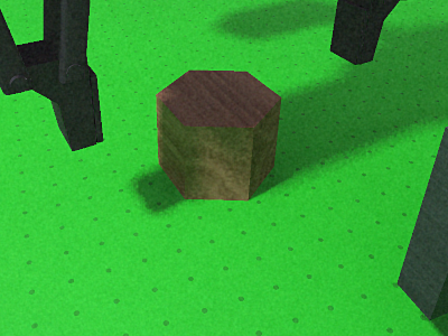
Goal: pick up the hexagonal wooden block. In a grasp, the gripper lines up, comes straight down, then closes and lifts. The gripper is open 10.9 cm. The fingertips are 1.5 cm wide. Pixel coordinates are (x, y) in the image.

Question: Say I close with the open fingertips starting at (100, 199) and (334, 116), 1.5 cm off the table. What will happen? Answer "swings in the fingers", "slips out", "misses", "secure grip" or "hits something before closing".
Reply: secure grip
